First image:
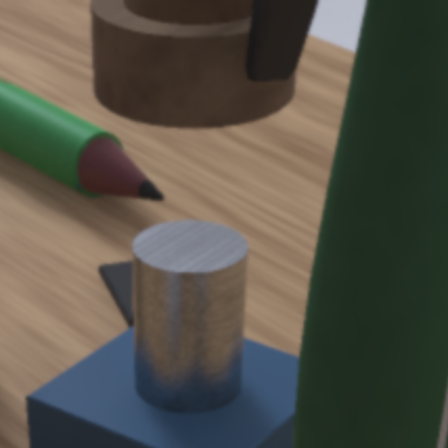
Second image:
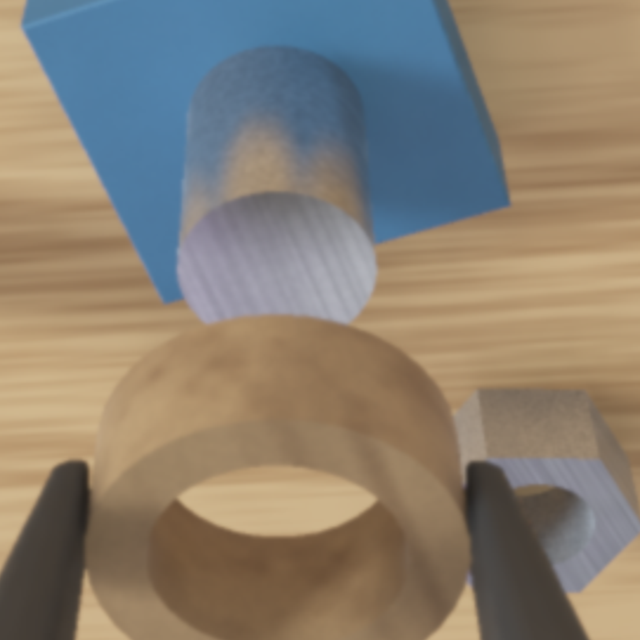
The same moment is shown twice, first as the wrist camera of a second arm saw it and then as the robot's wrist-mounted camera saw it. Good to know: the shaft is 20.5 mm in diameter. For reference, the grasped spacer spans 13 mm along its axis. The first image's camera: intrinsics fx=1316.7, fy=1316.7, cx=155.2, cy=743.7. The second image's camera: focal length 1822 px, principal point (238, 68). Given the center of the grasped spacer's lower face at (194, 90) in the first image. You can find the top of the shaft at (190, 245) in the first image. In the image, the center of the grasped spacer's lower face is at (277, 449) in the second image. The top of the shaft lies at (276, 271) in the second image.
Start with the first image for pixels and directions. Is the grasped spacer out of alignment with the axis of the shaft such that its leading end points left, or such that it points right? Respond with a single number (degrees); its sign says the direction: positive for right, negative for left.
0

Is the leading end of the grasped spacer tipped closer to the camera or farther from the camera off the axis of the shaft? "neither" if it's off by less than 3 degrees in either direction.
neither
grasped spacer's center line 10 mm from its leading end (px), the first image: (195, 23)
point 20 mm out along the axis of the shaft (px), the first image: (192, 128)
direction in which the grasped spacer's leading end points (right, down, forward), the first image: [0.01, 0.70, 0.72]
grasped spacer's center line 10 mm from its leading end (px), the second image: (277, 533)
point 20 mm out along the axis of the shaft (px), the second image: (277, 406)
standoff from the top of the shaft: 26 mm
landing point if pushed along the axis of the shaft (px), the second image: (276, 269)
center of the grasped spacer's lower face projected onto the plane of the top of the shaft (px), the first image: (191, 245)

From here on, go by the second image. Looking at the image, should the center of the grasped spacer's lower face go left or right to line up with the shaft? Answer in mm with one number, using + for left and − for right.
0
